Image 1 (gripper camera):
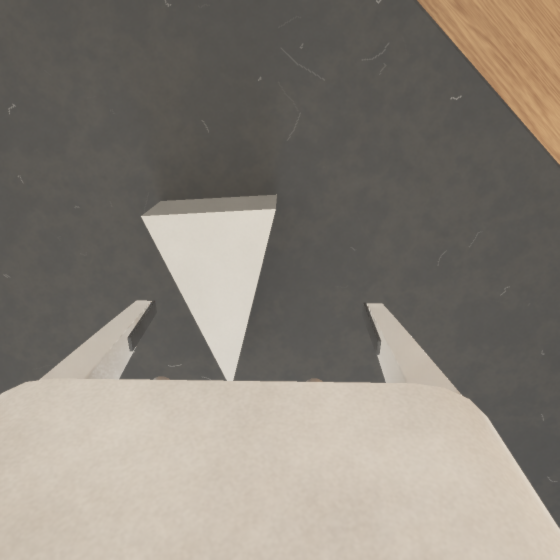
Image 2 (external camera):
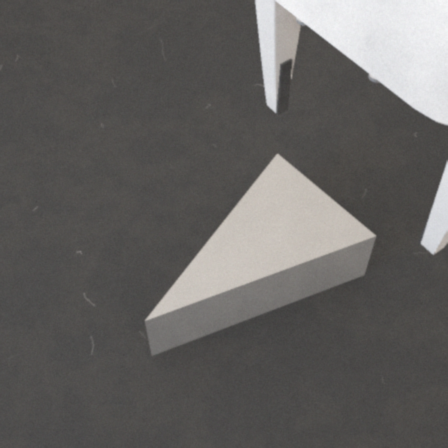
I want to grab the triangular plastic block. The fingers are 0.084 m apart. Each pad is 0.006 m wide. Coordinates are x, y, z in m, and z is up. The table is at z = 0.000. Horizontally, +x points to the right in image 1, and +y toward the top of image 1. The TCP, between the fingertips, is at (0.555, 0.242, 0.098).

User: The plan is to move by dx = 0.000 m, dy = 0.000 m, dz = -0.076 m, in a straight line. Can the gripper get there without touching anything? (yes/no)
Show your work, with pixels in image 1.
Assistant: Path of the gripper's tip: (259, 307) to (267, 246)
Height above the table: 0.098 m to 0.022 m
After 0.063 m, a finger hits the triangular plastic block at (188, 258).
Answer: no
